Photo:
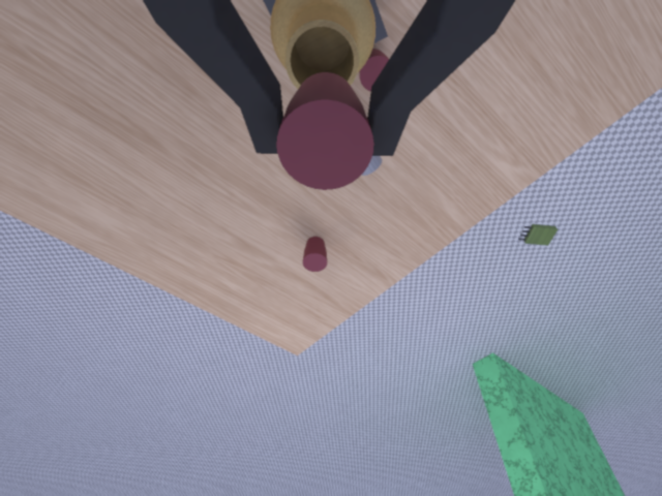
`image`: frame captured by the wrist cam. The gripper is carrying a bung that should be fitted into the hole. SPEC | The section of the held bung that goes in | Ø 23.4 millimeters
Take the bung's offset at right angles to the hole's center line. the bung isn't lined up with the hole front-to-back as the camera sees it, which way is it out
back, away from the camera
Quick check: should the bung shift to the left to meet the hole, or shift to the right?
It should shift to the left.
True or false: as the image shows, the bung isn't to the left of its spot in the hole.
True
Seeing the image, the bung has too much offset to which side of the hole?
The right
